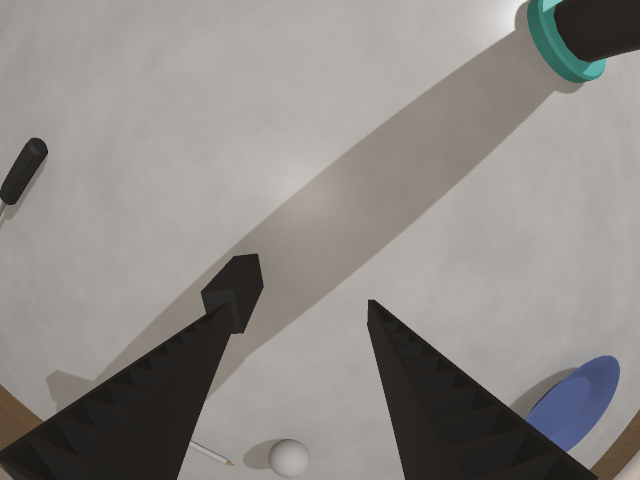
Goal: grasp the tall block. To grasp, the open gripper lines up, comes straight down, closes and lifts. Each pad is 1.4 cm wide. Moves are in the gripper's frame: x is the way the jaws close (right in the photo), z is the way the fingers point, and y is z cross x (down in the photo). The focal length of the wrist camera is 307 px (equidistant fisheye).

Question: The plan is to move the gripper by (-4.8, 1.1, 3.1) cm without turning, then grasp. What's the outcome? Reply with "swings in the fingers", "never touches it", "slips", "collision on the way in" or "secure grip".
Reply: secure grip

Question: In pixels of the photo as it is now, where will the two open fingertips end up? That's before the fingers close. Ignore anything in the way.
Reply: (175, 305) and (276, 307)

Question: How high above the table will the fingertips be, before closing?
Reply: 4.4 cm

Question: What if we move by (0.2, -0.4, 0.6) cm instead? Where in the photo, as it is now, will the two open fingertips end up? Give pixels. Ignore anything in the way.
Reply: (238, 302) and (370, 300)

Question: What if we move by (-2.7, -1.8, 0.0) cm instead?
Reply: (175, 279) and (308, 278)

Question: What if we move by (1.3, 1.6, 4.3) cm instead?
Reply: (272, 307) and (376, 304)

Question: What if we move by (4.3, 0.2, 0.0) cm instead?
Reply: (321, 317) and (450, 309)

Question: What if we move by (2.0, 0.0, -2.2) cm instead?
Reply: (266, 338) and (421, 332)

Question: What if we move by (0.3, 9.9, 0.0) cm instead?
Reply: (261, 447) and (363, 446)

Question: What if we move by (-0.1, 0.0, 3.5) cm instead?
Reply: (245, 287) and (356, 285)
